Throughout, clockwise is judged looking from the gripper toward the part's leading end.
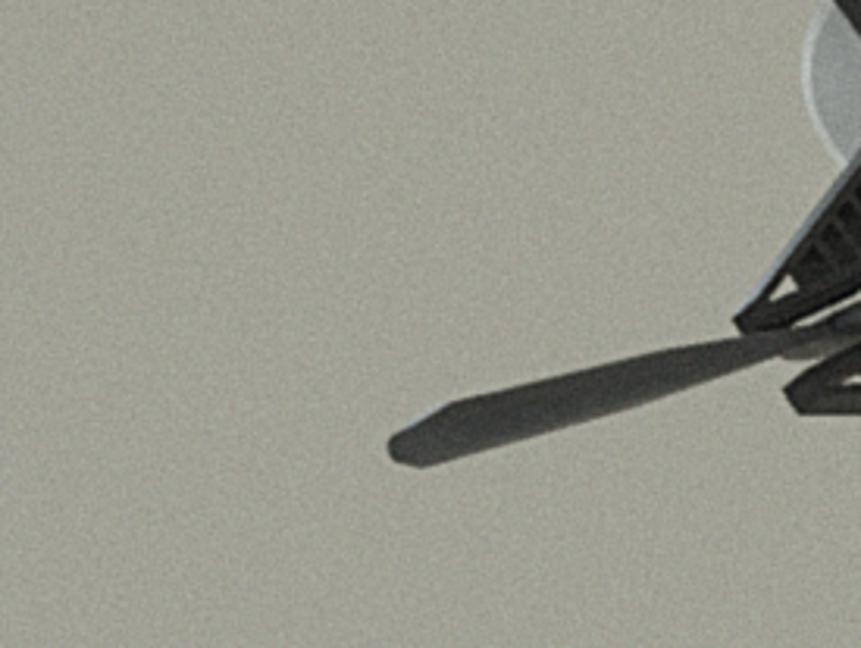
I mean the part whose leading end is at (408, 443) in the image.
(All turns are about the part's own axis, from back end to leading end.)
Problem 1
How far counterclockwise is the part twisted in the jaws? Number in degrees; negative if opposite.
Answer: 12
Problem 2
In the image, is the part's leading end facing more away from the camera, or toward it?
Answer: Toward
